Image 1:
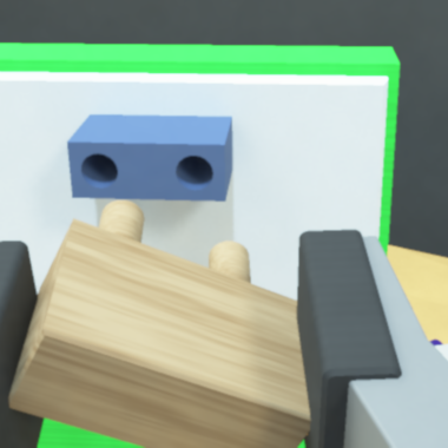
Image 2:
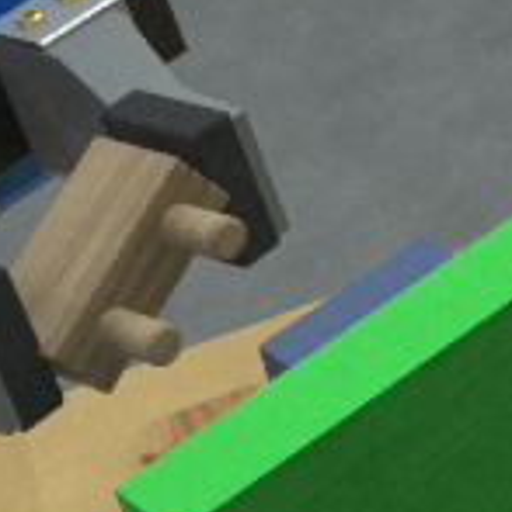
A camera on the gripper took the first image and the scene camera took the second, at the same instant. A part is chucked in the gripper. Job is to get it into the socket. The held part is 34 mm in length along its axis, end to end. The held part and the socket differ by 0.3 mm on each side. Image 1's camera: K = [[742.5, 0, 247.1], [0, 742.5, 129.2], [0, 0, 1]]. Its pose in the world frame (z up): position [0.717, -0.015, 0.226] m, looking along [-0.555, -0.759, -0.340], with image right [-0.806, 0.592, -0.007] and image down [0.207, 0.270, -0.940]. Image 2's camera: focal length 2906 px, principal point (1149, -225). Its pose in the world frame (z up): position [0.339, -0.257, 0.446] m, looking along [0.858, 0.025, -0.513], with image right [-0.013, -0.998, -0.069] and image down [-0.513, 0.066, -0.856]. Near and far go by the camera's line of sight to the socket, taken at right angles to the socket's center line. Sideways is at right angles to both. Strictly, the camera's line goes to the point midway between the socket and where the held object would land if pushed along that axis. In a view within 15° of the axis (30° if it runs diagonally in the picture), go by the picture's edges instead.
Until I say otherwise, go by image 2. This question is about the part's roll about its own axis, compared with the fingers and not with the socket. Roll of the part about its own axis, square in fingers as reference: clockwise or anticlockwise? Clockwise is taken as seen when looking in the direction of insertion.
Clockwise
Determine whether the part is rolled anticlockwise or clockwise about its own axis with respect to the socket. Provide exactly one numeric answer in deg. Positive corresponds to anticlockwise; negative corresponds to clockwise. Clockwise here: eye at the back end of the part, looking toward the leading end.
-28
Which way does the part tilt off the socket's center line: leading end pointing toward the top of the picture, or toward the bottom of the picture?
Up
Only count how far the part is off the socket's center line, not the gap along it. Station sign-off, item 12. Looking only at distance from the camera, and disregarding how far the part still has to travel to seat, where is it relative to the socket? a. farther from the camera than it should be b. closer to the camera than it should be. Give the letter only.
b
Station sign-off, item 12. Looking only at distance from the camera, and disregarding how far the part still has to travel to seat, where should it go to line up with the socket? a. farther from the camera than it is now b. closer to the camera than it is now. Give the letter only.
a
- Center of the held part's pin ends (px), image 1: (177, 235)
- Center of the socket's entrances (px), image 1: (146, 171)
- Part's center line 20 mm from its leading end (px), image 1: (170, 329)
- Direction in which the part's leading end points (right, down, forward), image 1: [-0.04, -0.48, 0.87]
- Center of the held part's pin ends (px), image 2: (199, 292)
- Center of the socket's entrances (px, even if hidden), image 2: (350, 318)
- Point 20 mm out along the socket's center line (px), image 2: (267, 266)
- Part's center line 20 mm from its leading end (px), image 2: (116, 266)
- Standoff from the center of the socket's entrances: 23.8 mm
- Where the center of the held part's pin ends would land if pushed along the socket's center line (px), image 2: (296, 356)
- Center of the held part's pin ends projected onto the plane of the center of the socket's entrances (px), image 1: (197, 174)
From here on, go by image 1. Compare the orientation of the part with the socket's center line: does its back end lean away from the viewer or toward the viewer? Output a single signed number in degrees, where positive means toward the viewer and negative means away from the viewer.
-6
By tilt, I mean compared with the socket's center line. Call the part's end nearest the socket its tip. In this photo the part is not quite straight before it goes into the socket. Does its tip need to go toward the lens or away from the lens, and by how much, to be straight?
Away from the lens, 6°
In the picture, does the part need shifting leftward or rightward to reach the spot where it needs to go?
It needs shifting leftward.
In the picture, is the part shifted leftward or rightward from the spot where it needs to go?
It's shifted rightward.
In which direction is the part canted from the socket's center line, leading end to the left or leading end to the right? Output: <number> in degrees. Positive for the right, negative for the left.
-9
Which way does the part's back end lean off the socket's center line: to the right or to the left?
Right
